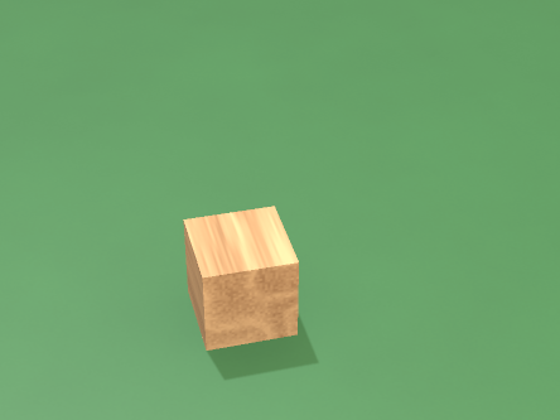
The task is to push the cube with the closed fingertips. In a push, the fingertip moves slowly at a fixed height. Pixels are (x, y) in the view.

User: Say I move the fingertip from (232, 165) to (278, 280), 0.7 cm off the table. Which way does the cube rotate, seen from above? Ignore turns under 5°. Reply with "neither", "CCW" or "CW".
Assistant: CW
